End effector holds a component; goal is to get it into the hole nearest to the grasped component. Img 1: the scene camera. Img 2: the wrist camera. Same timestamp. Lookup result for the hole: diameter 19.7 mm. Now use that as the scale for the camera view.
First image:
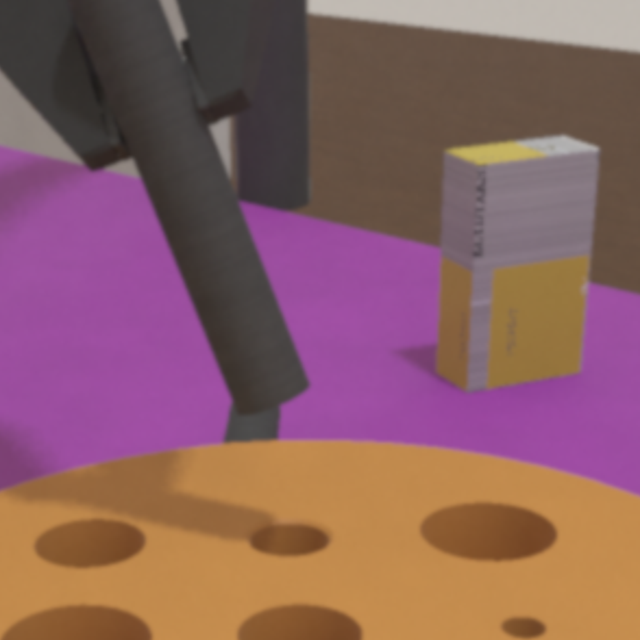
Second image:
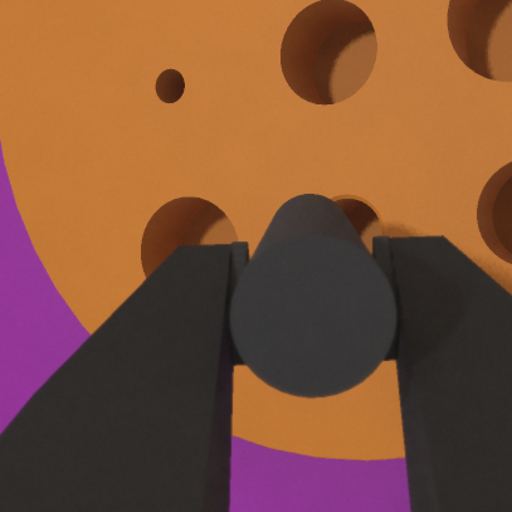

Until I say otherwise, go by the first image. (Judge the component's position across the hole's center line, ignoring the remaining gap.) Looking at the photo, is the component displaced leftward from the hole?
Yes
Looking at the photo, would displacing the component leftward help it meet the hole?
No
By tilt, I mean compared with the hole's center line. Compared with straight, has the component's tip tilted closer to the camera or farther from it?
Closer to the camera.
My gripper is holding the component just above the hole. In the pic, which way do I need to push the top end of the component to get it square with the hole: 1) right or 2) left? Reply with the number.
1
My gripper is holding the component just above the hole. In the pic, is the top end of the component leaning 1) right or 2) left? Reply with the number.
2
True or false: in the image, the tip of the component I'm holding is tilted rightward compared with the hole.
True
